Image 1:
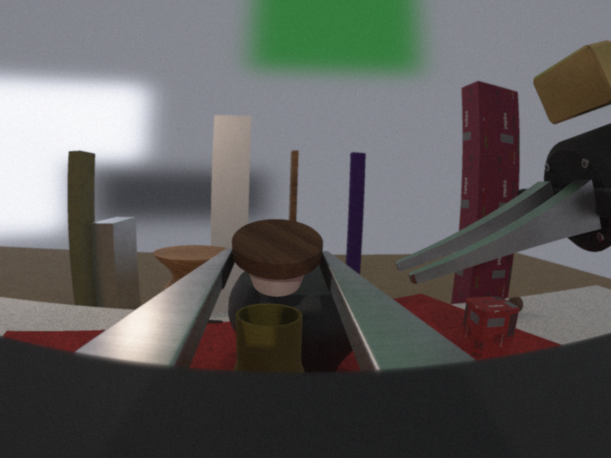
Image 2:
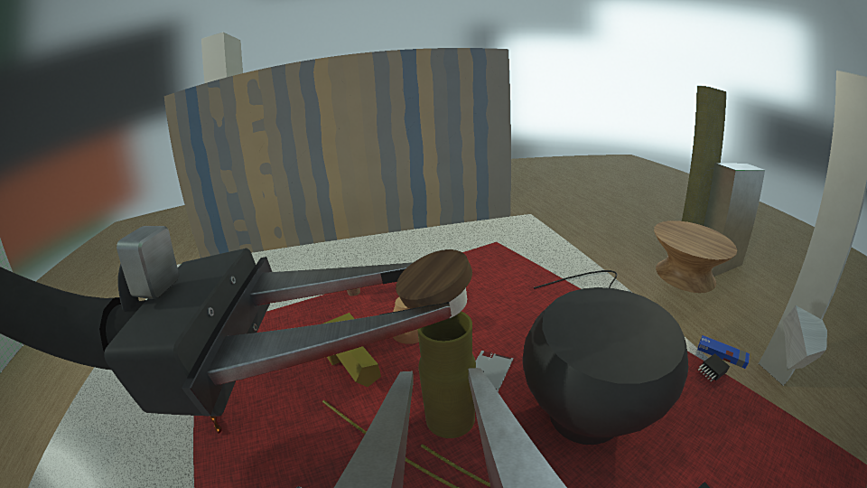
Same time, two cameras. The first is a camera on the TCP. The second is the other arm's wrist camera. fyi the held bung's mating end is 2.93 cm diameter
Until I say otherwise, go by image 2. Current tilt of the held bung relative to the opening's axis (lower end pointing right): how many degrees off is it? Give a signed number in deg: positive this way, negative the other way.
+20
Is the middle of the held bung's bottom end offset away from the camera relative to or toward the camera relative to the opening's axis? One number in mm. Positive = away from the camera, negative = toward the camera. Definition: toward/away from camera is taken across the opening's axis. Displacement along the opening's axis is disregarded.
-3.2
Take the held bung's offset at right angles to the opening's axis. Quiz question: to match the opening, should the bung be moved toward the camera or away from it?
Away from it
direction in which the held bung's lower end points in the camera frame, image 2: [0.39, 0.81, 0.43]
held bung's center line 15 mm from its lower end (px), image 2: (437, 285)
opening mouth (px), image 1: (268, 314)
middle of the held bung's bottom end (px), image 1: (276, 281)
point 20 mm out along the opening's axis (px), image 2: (443, 296)
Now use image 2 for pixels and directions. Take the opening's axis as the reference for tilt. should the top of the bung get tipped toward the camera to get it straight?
no
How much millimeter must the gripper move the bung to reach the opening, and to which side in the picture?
2.3 mm to the left
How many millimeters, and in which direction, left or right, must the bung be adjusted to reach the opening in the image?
2.3 mm, left
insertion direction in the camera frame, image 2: [0.05, 0.91, 0.42]
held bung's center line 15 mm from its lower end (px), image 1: (277, 255)
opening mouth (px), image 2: (444, 324)
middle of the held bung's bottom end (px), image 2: (447, 305)
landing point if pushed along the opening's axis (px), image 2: (448, 327)
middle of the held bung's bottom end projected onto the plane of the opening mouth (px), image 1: (276, 313)
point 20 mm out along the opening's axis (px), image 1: (269, 274)
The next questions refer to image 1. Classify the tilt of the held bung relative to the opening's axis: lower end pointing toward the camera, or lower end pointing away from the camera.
away
